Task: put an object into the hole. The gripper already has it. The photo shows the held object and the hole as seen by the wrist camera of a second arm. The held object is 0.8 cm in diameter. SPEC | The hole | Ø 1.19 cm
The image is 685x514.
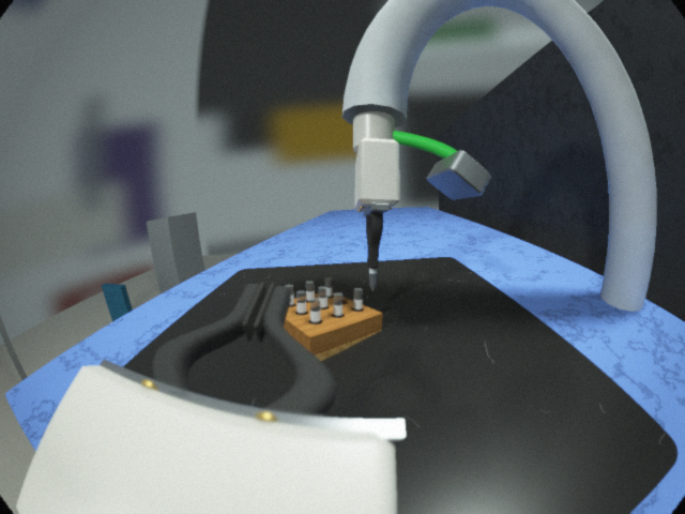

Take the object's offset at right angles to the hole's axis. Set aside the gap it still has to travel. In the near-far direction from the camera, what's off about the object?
It's too far from the camera.
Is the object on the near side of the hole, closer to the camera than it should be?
No
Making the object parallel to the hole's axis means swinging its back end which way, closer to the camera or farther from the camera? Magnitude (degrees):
Can't tell exactly from this view: somewhere between 34.0° closer and 2.0° closer. I'd look again from closer, or from another side.
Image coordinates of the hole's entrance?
(342,302)
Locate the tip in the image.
(372,291)
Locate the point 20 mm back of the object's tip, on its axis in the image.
(373,271)
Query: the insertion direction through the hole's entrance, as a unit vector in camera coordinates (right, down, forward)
[-0.01, 0.98, 0.18]
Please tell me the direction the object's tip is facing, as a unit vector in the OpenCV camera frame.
[-0.04, 0.98, -0.18]
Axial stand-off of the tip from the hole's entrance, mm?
8 mm
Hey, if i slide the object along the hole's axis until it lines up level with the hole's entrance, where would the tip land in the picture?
(372,298)
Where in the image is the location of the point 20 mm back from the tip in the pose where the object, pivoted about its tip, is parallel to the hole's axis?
(373,272)
